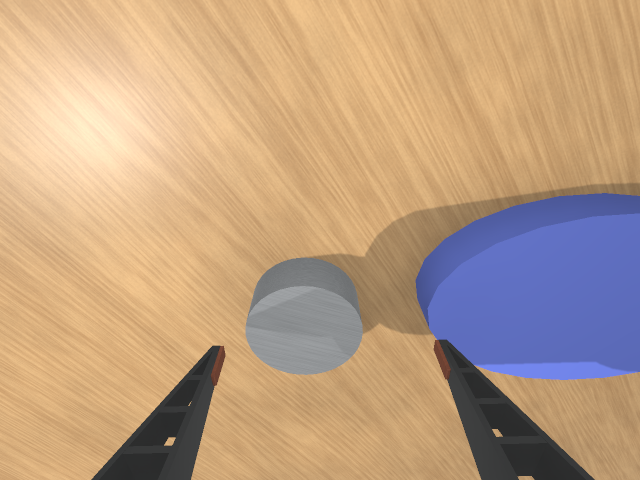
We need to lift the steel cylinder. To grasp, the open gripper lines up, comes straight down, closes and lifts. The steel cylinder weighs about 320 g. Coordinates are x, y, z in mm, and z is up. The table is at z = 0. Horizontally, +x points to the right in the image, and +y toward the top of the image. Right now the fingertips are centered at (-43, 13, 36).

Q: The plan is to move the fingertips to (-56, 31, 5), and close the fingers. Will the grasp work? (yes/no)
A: no

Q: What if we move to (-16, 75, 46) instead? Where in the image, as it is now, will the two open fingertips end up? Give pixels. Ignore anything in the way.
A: (288, 208) and (583, 199)

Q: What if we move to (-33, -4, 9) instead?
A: (265, 332) and (433, 327)

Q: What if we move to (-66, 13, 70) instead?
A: (119, 440) and (392, 433)

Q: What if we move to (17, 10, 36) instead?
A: (382, 355) and (589, 349)

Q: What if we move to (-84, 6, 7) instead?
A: (151, 314) and (324, 309)

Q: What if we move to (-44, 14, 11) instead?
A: (237, 304) and (417, 299)

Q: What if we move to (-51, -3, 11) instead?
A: (225, 334) and (396, 329)
